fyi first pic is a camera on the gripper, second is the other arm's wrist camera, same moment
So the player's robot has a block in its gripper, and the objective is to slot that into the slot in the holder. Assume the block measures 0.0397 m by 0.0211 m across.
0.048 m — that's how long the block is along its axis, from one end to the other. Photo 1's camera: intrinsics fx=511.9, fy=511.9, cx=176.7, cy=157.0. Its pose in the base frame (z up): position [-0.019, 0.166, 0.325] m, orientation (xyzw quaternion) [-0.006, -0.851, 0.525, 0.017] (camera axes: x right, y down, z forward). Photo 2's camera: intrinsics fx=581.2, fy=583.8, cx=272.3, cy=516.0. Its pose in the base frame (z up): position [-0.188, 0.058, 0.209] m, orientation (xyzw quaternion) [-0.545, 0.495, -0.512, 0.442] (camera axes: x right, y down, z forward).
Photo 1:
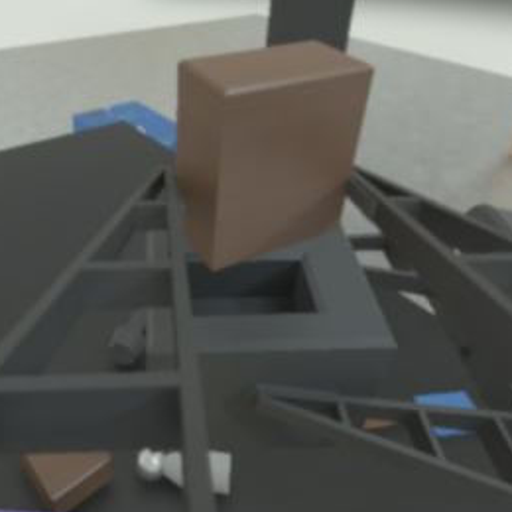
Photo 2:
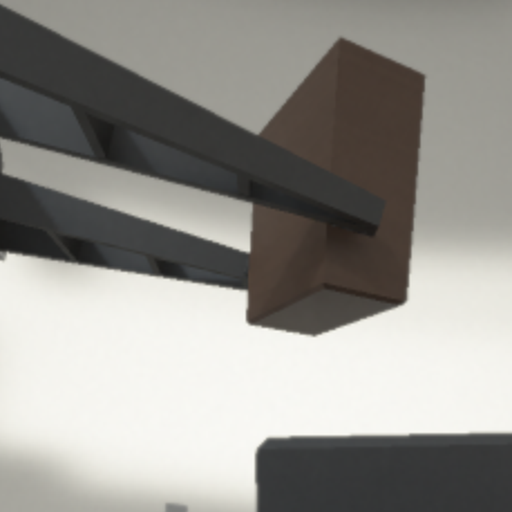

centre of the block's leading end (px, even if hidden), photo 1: [256, 228]
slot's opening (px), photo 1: [247, 281]
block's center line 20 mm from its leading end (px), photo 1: [263, 165]
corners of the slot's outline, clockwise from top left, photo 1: [182, 257], [301, 255], [319, 308], [185, 311]
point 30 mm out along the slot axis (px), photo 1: [257, 210]
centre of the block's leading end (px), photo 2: [318, 316]
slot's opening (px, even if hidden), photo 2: [354, 444]
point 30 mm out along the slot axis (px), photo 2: [352, 315]
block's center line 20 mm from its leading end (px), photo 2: [324, 229]
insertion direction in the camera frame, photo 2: [0.02, 1.00, 0.08]
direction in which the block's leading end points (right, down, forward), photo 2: [-0.06, 0.99, 0.08]
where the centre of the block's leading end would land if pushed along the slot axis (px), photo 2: [320, 445]
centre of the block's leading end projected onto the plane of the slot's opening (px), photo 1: [245, 301]
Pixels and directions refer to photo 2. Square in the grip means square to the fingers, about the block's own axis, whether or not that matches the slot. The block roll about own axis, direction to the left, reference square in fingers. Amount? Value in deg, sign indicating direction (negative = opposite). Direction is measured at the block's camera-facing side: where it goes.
-24
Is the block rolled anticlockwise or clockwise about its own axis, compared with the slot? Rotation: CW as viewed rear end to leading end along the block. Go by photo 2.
anticlockwise
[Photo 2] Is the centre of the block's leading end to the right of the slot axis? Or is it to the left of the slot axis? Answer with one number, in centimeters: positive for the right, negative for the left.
-0.81
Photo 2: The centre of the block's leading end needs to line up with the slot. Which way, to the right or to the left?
right
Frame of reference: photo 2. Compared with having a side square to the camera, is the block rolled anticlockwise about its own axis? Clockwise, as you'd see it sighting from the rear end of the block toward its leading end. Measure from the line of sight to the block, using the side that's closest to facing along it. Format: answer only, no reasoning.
yes
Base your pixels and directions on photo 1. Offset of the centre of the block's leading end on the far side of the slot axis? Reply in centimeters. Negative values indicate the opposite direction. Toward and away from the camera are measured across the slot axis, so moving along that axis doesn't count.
-0.81
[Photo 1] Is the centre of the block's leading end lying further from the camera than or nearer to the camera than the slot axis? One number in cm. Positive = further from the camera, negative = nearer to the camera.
-0.81
